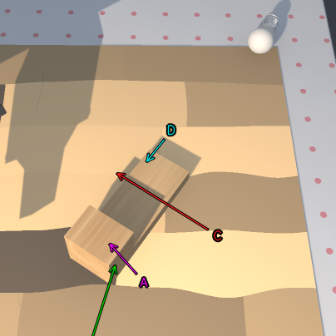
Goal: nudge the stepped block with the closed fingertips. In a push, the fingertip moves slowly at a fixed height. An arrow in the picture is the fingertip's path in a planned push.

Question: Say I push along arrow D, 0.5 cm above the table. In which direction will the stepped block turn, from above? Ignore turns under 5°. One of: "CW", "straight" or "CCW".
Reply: straight
